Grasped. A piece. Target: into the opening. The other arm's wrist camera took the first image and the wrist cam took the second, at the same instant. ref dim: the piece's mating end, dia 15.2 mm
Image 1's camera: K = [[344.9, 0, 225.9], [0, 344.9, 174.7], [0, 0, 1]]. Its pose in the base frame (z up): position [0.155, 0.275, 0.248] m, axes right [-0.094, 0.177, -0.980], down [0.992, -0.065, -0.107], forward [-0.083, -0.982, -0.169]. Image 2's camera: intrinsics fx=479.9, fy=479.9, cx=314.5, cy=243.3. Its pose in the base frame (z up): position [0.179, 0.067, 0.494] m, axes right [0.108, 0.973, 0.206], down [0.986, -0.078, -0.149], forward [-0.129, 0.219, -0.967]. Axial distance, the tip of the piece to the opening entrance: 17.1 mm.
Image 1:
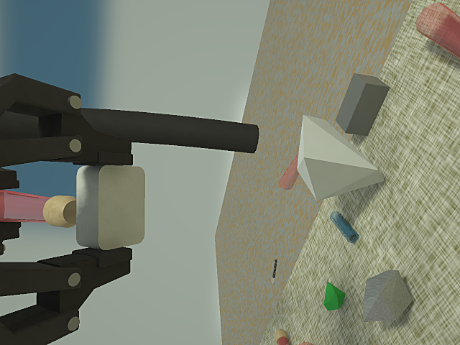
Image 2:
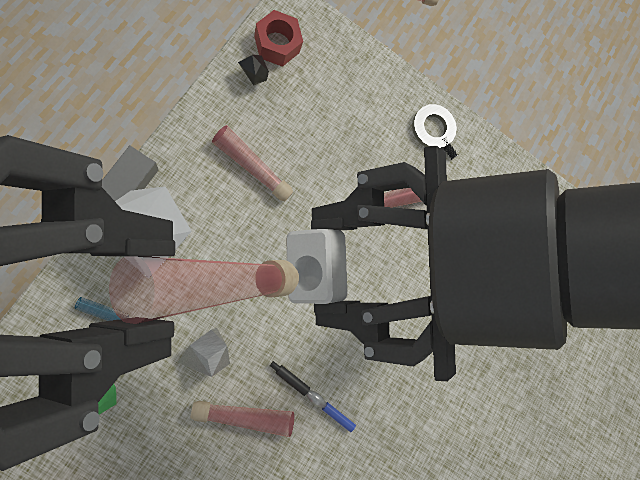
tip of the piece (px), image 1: x=74, y=212
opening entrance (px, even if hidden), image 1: x=98, y=211
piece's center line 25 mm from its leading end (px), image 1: x=45, y=209
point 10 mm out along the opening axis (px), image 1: x=84, y=210
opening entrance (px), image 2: x=307, y=273
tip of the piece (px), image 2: x=288, y=277
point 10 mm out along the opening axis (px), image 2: x=295, y=274
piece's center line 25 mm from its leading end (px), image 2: x=252, y=280
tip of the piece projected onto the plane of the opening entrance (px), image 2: x=309, y=276
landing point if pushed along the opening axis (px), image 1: x=96, y=214

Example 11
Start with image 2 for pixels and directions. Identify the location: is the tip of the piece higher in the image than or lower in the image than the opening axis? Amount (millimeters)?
1 mm lower

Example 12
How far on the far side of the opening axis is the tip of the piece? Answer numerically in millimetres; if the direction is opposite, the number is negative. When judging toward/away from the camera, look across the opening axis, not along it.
-1

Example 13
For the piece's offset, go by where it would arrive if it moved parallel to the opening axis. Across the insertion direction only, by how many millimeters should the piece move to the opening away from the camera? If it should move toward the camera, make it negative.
+1 mm

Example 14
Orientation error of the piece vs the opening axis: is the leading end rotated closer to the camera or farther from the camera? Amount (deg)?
0°

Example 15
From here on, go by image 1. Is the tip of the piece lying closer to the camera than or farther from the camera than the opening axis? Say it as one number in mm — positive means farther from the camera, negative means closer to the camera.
-1
